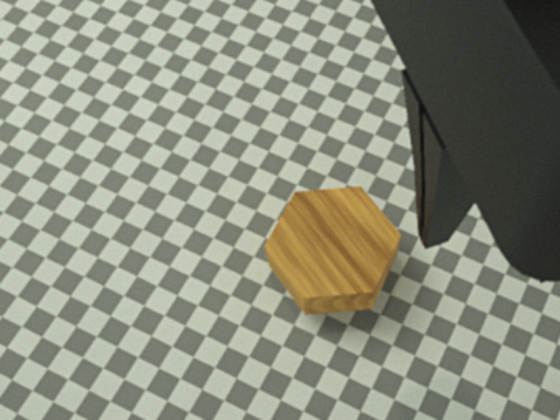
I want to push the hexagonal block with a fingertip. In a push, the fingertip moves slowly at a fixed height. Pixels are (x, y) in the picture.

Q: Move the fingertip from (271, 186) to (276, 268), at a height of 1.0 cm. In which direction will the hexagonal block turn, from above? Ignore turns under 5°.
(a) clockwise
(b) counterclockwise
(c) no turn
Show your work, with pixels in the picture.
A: In the picture, it goes mostly down.
The center of mass is at (333, 250).
The push's line passes left of the center of mass.
Pushing down, left of the center of mass, turns it counterclockwise.
Answer: b
